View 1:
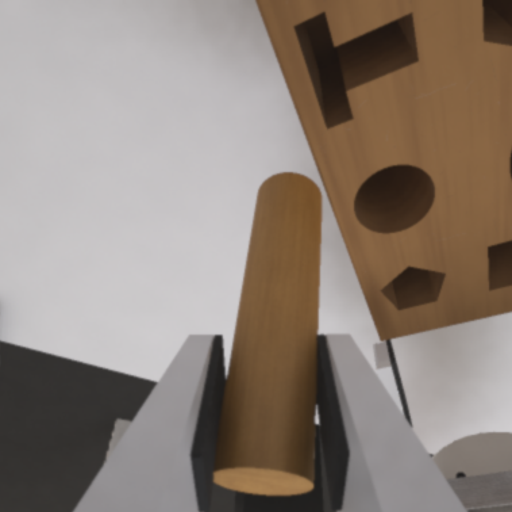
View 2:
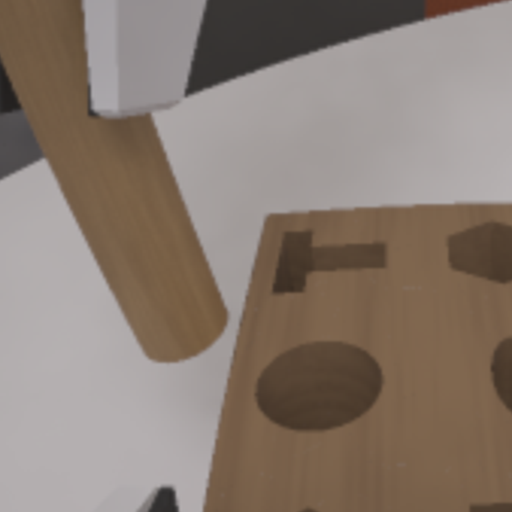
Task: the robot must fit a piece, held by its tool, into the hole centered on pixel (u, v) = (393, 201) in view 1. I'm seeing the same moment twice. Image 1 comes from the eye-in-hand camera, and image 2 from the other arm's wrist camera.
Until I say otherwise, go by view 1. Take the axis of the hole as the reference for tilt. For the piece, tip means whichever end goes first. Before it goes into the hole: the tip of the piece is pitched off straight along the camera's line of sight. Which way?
Toward the lens

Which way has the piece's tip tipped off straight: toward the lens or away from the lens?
Toward the lens, by 4°.

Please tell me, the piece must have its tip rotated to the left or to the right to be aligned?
To the left.

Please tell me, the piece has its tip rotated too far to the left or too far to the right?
Too far to the right.

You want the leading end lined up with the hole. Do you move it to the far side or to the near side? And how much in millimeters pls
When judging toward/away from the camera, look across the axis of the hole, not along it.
11.1 mm to the far side

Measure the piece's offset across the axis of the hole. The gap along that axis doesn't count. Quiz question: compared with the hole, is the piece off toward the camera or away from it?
Toward it
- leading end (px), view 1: (289, 200)
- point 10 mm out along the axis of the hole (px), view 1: (399, 220)
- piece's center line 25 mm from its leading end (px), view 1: (283, 259)
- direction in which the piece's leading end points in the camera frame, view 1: [0.08, -0.83, 0.56]
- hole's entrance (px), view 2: (318, 383)
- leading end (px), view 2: (184, 328)
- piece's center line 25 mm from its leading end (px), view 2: (142, 238)
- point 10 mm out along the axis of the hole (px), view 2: (312, 346)
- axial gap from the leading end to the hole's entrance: 4.0 mm
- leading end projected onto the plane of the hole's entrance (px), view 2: (188, 342)
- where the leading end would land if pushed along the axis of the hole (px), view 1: (289, 193)

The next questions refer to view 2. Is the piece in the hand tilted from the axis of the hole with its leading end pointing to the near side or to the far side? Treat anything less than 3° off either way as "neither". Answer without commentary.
neither
